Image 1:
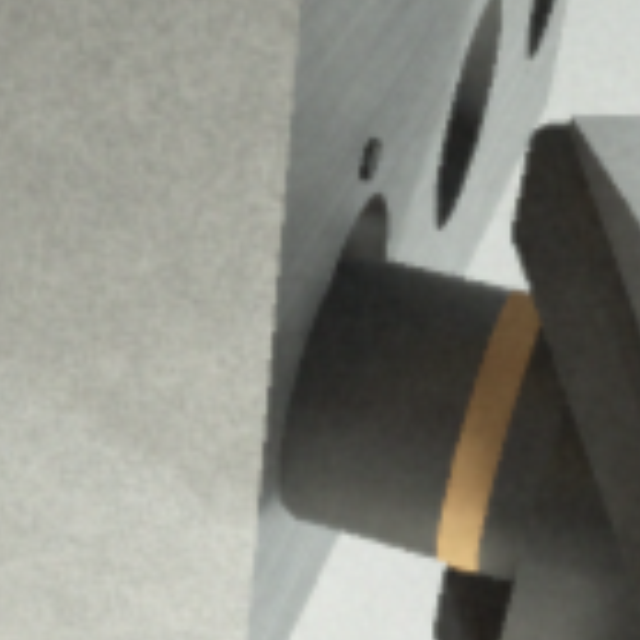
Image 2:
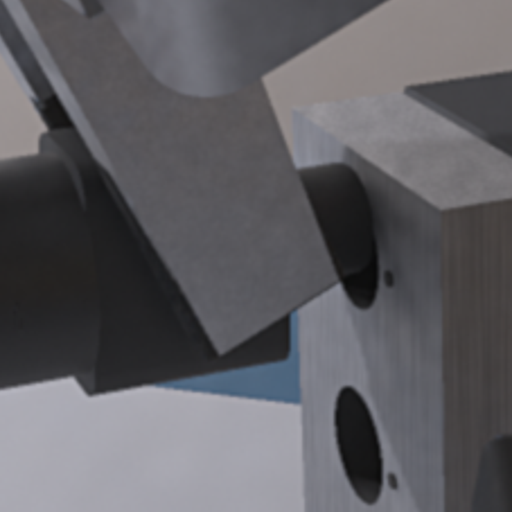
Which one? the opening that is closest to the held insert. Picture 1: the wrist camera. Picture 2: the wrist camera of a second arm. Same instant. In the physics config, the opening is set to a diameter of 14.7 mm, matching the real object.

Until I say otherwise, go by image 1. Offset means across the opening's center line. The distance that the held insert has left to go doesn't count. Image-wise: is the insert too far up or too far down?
Too far down
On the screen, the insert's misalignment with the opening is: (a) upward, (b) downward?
(b) downward
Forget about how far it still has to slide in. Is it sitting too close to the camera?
Yes
